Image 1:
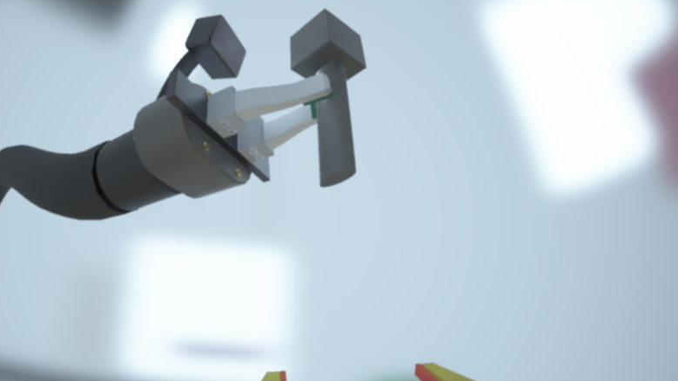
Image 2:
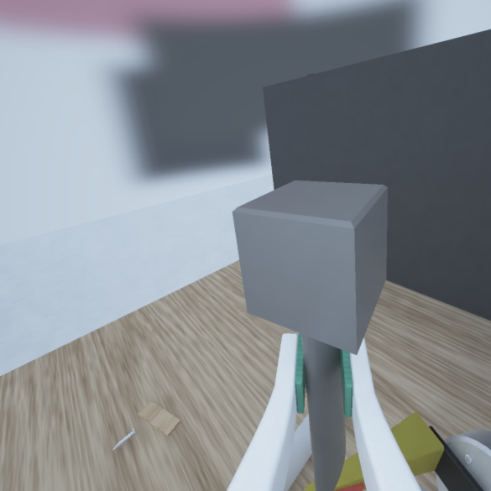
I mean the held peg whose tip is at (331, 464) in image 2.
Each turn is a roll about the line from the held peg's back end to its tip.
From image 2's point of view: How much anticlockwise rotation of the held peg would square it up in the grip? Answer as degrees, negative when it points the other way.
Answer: 25
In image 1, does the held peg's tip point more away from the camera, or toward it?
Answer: Toward
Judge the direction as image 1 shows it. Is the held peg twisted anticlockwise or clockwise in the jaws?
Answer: Anticlockwise
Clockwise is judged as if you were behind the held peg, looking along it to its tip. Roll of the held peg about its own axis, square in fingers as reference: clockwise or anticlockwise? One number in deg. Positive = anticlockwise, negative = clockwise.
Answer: -25
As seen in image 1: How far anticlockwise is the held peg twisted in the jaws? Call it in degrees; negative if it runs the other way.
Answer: 25
